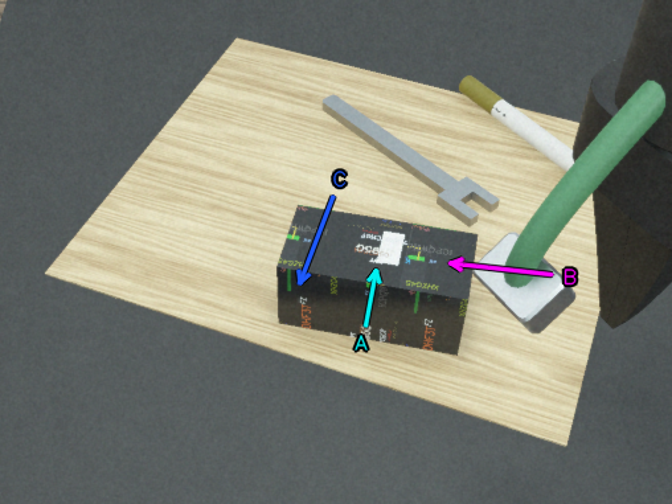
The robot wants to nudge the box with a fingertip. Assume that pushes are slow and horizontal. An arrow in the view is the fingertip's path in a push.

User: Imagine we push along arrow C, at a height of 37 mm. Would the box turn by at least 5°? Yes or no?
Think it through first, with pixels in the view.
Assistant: The push goes from (333, 197) to (300, 282).
In the view, it goes mostly down.
The center of mass is at (376, 279). Projected to the push's height, it's at (377, 269).
The push's line passes left of the center of mass.
Pushing down, left of the center of mass, turns it counterclockwise.
Answer: Yes
